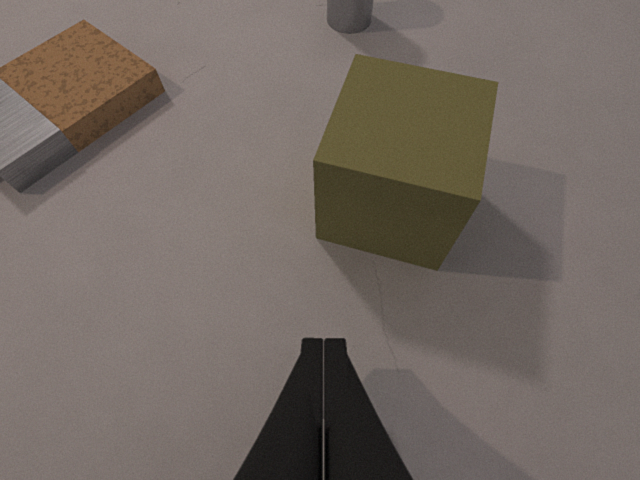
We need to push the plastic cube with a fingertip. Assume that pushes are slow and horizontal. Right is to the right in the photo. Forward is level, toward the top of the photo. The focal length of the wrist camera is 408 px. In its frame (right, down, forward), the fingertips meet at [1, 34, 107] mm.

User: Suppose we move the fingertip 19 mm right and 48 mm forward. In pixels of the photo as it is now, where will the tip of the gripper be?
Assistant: [382, 210]

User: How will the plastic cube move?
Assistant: It slides along with almost no turn.

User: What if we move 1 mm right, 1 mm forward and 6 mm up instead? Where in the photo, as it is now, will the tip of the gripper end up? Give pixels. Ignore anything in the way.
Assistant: [326, 357]

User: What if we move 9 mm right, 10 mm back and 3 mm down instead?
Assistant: [356, 410]

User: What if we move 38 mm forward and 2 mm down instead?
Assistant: [323, 243]
